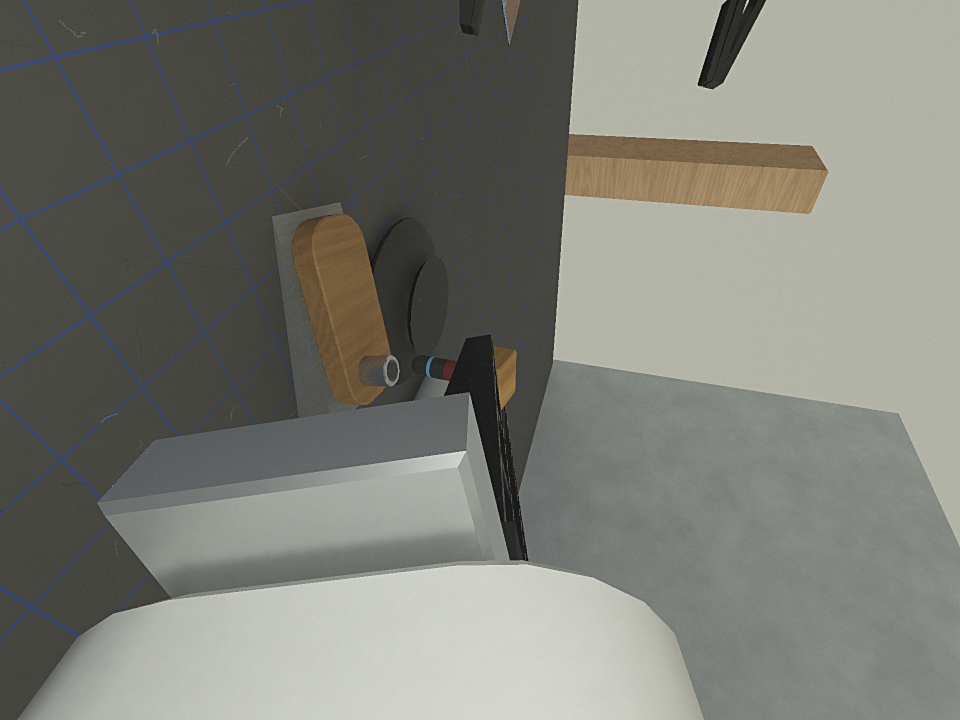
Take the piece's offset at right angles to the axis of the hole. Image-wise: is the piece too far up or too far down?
Too far up

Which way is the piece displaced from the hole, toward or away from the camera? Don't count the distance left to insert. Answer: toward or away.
away

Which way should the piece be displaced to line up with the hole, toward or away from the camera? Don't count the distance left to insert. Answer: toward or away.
toward

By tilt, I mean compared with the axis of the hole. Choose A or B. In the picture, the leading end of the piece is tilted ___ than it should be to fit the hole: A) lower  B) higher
B

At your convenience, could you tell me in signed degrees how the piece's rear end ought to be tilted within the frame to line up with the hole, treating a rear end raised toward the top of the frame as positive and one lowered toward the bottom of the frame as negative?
+11°

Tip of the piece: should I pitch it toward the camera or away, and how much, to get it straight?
Toward, 2°
